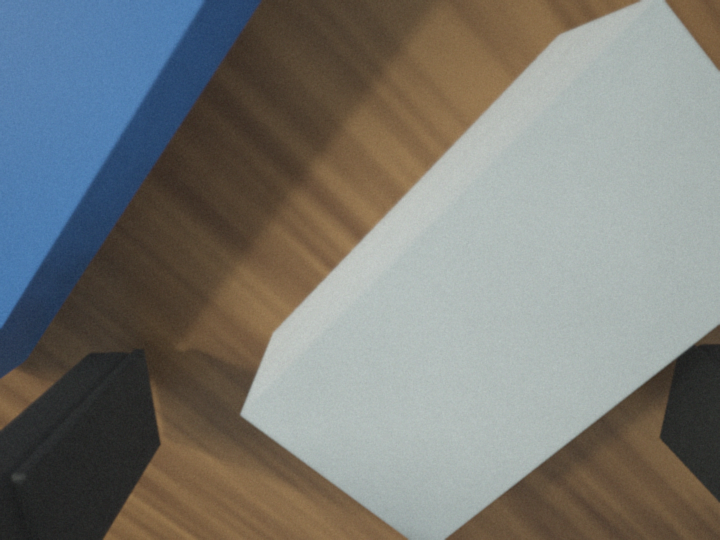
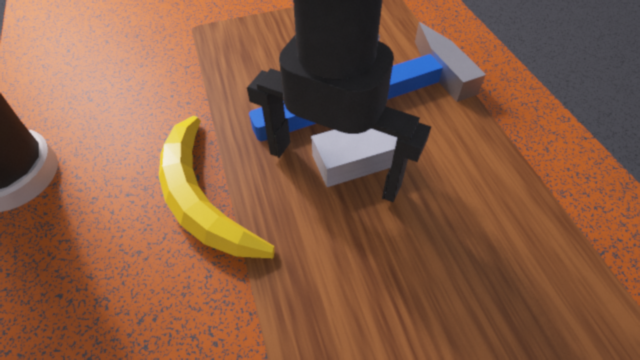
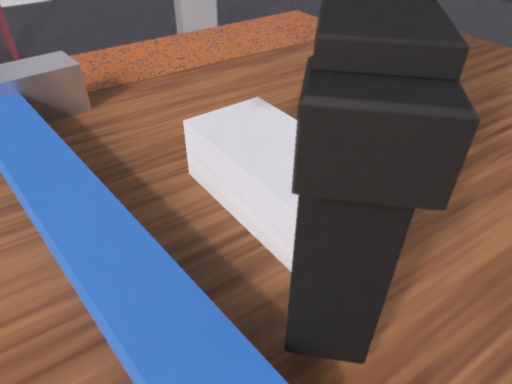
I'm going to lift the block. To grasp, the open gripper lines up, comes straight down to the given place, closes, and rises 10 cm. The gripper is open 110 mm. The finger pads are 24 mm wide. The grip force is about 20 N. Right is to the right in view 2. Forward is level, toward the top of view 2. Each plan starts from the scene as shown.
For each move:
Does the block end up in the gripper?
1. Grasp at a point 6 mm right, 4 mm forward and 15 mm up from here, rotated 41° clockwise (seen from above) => Yes
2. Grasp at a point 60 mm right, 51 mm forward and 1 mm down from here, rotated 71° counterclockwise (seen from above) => No
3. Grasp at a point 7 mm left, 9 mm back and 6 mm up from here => No
